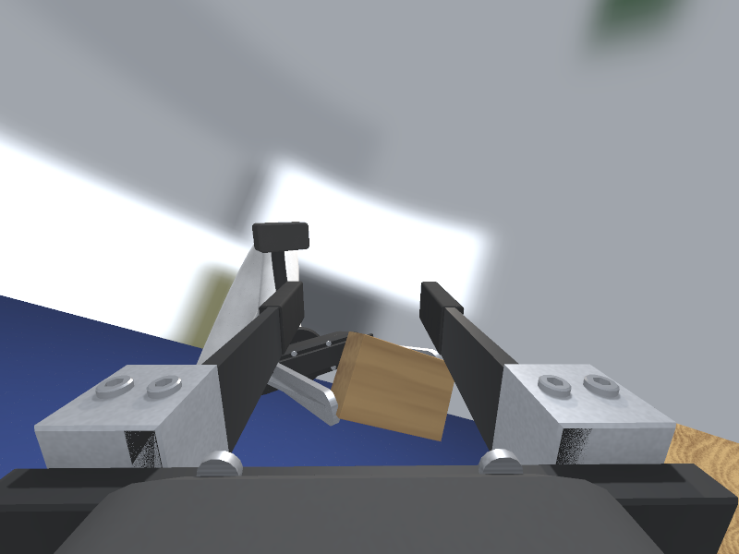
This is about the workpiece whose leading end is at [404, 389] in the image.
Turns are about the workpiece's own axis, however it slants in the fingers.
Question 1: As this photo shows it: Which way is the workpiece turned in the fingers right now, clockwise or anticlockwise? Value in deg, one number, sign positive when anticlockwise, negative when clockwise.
-31.0
